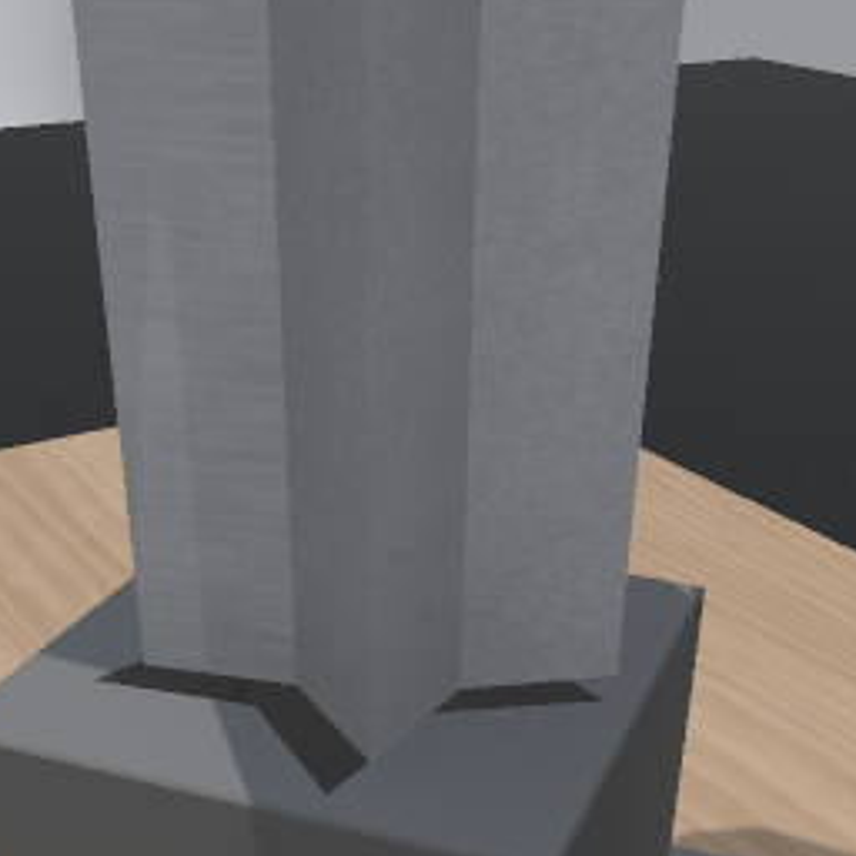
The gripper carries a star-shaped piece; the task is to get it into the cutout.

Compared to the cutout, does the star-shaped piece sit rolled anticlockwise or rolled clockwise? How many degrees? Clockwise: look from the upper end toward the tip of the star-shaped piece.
2 degrees anticlockwise

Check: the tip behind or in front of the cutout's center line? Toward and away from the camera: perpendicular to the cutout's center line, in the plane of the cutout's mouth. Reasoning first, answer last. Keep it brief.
Tip at x=383, y=633, cutout at x=355, y=650
Gap along the axis ≈ 2.4 mm
Pushed straight in, it lands at x=383, y=656
Its miss has a component of 6.3 px toward the viewer
Scale that way ≈ 5.09 px/mm
Offset = 6.3 / 5.09 = 1.2 mm
=> In front

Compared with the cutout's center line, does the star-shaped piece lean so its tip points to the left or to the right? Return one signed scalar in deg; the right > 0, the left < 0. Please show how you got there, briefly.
Tip at x=383, y=633
30 mm back along its center line: x=382, y=307
If it were straight, that would be at x=382, y=307
The difference has a component of 0.0 px to the right
At about 12.22 px/mm, that's 0.0 / 12.22 = 0.0 mm
Its upper end leans asin(0.0 / 30) = 0° that way
=> 0
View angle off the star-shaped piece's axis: 62 degrees
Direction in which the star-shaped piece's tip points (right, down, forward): [-0.01, 0.82, 0.57]
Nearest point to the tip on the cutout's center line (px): x=354, y=627
